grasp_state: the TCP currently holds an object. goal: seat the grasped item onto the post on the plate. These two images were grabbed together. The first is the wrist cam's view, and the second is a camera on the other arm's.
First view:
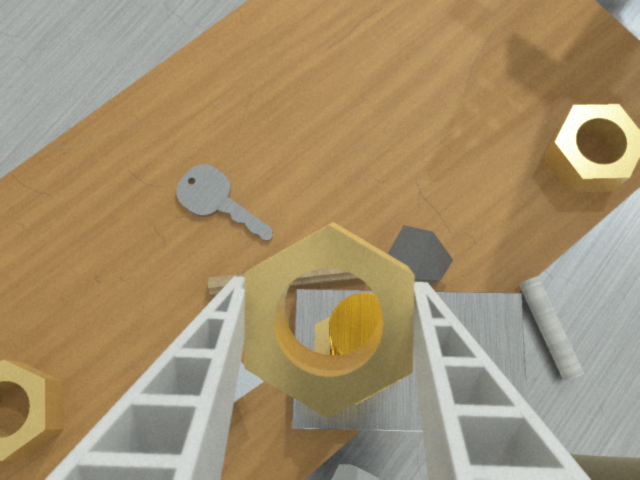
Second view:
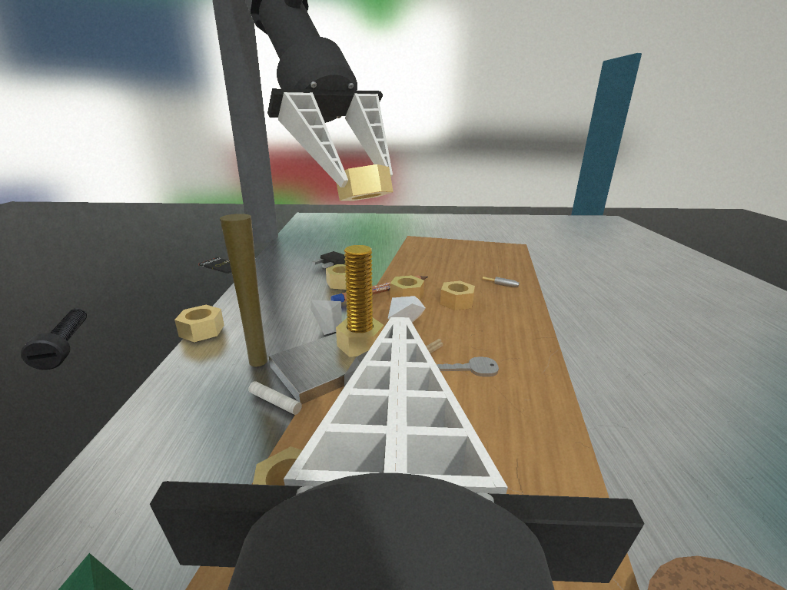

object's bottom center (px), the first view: (332, 307)
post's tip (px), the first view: (365, 327)
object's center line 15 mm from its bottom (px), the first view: (329, 318)
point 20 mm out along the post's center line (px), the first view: (367, 318)
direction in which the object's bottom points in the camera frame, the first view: [0.06, -0.06, 1.00]
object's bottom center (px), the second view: (366, 196)
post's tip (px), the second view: (358, 248)
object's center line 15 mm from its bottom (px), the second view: (363, 177)
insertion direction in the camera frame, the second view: [-0.01, 0.91, 0.42]
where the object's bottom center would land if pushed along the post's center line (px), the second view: (367, 246)
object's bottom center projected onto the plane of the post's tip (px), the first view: (334, 329)
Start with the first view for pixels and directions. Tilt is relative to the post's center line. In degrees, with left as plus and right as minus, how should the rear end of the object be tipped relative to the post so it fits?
-2°
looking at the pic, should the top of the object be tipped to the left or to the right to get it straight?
right
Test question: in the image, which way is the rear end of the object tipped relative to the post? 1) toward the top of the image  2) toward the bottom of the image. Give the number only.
2
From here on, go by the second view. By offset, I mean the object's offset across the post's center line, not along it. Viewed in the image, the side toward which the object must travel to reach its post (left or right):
Left
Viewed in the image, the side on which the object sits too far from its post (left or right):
Right
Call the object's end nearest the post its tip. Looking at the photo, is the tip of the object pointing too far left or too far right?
It's pointing too far right.
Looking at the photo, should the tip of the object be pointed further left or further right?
It should be pointed further left.
